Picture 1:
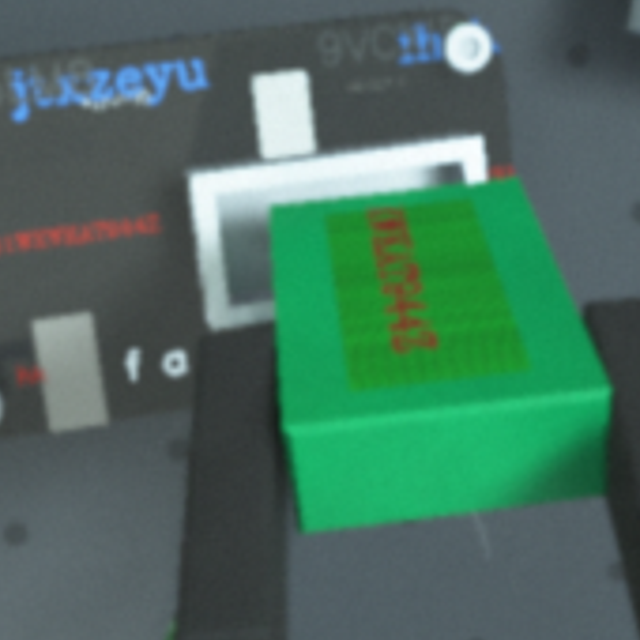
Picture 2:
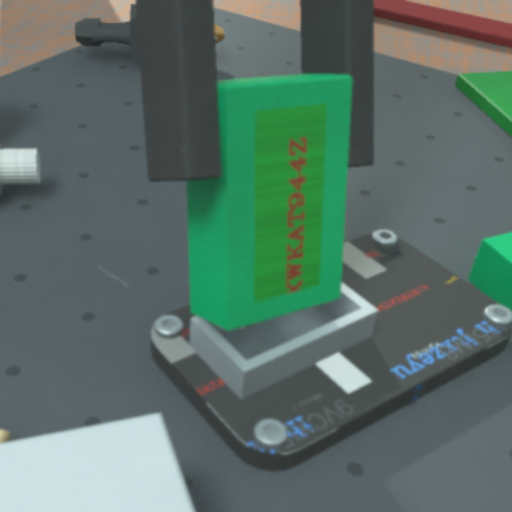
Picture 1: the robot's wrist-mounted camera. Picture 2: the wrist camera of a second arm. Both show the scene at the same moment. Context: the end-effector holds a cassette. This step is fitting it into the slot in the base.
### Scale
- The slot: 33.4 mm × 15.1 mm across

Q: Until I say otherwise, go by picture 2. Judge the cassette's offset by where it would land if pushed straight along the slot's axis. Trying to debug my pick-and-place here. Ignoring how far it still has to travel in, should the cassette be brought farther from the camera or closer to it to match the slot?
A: Farther
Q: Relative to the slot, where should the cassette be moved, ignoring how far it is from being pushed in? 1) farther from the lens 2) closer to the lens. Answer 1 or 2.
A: 1
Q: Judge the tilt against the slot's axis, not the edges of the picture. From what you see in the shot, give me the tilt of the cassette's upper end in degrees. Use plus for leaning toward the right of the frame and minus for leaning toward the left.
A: -6.8°
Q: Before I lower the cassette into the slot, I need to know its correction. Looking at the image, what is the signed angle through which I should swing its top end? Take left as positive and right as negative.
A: -6.8°
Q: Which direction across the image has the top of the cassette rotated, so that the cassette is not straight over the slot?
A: Left
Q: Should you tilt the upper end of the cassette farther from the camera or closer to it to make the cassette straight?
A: closer
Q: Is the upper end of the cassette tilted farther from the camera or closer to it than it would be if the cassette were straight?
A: farther
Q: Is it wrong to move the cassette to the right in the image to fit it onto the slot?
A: No
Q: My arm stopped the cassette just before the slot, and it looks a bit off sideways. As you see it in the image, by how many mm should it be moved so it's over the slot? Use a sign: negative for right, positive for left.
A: -4.3 mm
